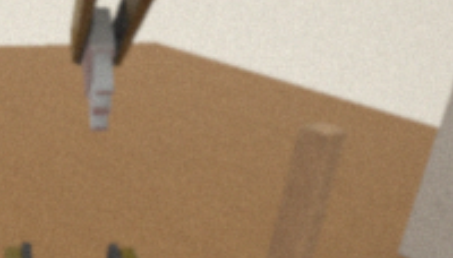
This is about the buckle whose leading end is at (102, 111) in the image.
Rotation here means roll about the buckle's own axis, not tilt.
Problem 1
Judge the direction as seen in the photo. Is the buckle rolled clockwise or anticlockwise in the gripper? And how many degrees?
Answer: 8° anticlockwise
